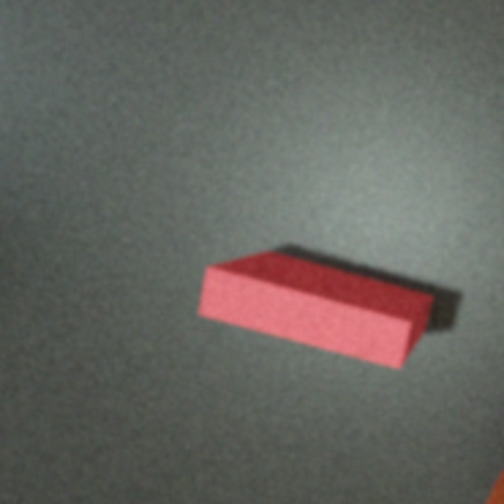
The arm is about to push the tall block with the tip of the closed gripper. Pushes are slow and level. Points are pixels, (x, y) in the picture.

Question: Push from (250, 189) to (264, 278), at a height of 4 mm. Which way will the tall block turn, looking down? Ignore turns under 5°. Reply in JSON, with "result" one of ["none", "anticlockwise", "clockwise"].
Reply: {"result": "anticlockwise"}
